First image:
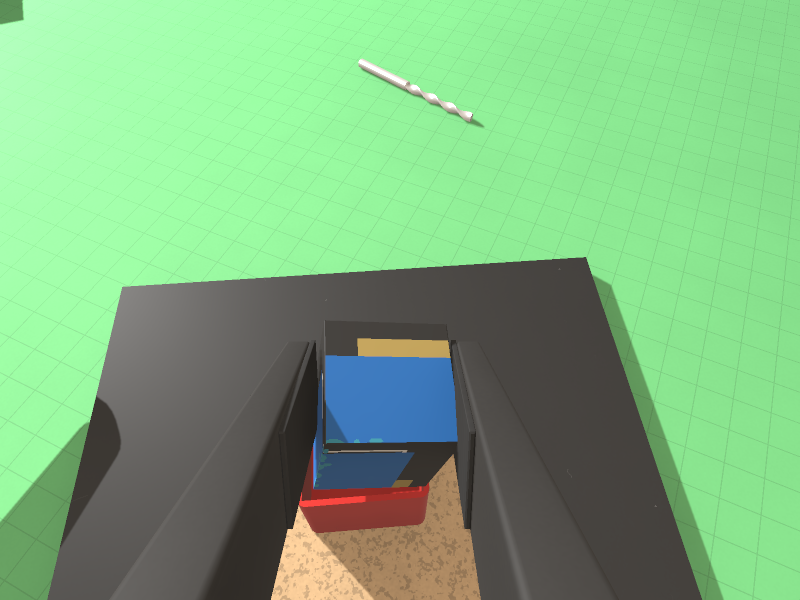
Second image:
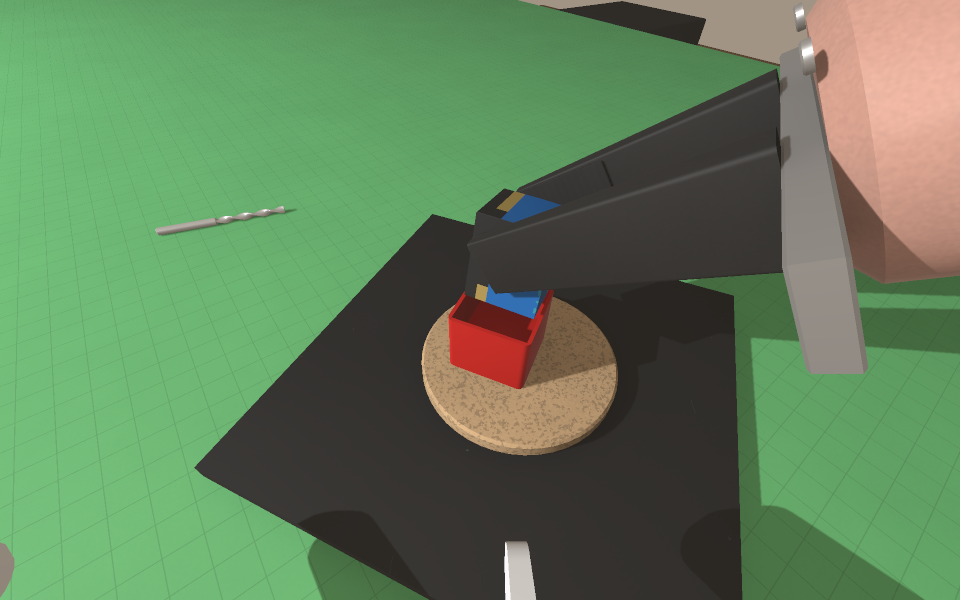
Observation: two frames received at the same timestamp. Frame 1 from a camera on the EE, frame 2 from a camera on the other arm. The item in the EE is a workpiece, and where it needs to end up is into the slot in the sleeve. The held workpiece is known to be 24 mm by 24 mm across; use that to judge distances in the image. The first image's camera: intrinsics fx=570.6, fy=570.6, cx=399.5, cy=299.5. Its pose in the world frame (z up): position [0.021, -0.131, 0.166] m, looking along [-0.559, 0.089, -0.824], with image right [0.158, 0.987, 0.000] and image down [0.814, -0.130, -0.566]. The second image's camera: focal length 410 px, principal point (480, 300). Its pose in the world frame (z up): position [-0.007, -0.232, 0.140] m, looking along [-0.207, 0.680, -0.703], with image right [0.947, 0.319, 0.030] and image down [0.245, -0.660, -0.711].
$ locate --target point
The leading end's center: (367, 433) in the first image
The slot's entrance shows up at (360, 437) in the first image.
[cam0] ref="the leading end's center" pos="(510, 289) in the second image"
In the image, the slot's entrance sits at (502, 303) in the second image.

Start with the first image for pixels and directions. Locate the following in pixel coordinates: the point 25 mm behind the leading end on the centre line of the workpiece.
(386, 388)
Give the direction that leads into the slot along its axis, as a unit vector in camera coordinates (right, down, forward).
[0.00, 0.57, 0.82]
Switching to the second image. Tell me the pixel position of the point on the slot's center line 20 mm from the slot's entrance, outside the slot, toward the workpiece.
(507, 258)
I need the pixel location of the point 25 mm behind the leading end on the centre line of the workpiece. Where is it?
(525, 222)
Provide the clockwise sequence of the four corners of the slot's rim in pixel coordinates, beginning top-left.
(482, 270), (550, 290), (527, 343), (451, 317)
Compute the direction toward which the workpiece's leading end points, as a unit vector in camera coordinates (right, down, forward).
[-0.14, 0.80, 0.58]
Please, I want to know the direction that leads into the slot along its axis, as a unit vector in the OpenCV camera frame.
[-0.03, 0.71, 0.70]
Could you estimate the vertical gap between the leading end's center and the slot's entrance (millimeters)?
6 mm
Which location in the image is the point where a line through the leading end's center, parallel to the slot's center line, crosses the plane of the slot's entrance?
(508, 301)
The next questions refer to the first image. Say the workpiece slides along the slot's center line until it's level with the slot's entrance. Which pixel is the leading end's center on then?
(368, 443)
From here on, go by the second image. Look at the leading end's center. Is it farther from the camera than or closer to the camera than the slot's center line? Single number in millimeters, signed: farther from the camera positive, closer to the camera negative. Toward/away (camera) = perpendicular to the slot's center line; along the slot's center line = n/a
1
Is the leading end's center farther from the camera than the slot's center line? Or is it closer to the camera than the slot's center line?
farther
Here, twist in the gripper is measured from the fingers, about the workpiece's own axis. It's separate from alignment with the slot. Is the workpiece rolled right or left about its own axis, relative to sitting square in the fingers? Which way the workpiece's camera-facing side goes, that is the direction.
right
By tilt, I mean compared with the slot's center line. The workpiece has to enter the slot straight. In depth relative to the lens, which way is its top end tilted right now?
Away from the lens
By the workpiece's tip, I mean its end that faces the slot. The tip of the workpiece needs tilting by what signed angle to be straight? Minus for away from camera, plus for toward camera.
-10°
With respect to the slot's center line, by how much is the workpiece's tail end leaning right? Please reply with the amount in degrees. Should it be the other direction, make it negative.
5
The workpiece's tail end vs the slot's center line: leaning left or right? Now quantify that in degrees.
right, 5°
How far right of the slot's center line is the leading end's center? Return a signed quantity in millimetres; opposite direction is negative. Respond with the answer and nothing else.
2
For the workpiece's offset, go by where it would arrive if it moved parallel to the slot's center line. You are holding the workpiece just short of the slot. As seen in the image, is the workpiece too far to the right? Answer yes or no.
Yes
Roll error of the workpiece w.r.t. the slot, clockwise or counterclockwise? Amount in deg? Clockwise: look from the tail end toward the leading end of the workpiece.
0°
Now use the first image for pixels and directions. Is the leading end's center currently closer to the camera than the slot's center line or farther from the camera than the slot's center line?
closer
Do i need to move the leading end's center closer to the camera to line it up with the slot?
no
